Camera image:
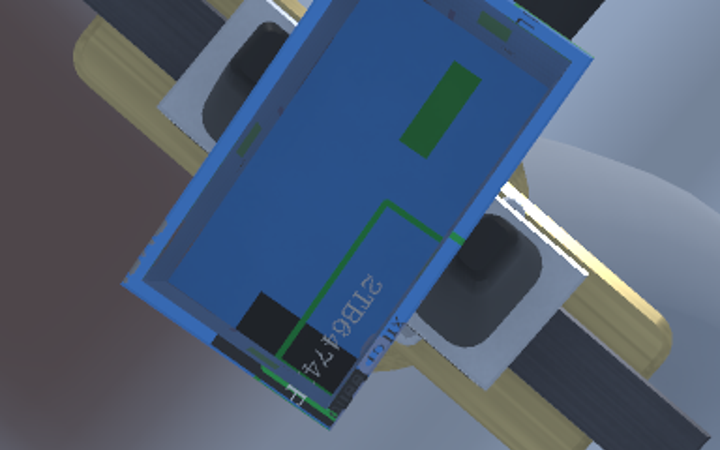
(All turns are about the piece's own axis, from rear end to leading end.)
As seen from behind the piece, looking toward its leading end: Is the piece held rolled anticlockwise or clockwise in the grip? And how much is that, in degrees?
clockwise, 6°
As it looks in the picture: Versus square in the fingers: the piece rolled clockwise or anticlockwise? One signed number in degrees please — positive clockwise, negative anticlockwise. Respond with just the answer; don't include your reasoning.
-6
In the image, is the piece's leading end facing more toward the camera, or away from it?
toward
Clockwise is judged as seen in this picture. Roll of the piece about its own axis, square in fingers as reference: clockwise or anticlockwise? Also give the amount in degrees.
anticlockwise, 6°
